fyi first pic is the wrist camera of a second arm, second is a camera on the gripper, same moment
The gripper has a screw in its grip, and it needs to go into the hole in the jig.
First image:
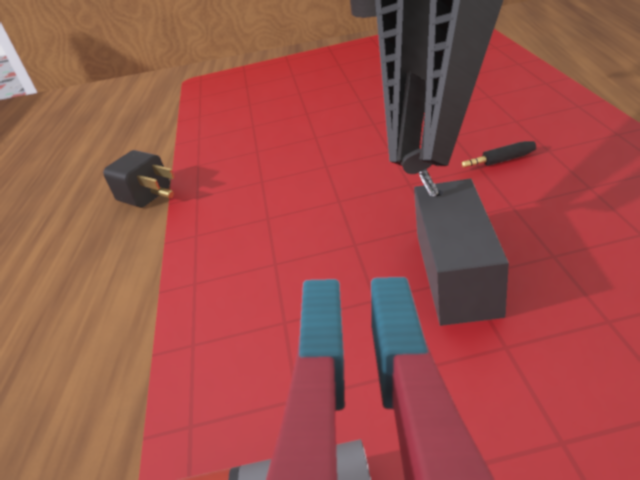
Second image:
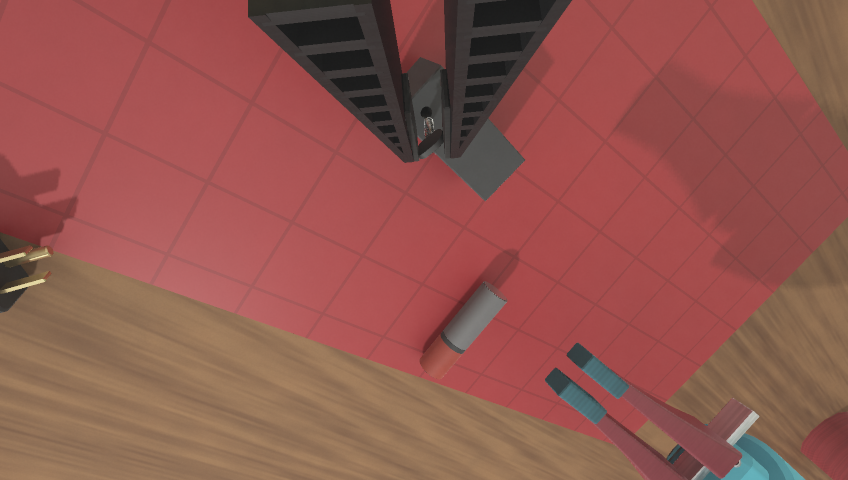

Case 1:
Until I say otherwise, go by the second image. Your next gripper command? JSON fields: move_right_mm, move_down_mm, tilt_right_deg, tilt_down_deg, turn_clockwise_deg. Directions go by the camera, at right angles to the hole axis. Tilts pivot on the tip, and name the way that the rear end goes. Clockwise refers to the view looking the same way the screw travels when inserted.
{"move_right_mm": -0.4, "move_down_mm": -3.2, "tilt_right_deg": 14, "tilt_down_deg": -14, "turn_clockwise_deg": 0}
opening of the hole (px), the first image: [437, 193]
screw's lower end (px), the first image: [434, 193]
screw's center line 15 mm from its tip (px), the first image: [421, 168]
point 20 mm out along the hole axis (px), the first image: [436, 154]
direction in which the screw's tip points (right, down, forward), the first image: [0.49, 0.68, 0.54]
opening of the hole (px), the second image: [426, 112]
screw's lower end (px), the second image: [428, 121]
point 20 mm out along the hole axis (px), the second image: [441, 124]
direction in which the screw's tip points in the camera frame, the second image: [-0.03, -0.66, 0.75]
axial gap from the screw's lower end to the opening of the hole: 0.0019 m
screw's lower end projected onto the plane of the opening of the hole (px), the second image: [427, 120]
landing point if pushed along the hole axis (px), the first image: [434, 196]

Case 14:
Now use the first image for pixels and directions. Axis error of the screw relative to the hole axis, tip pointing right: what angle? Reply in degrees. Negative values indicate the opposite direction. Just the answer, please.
19.6
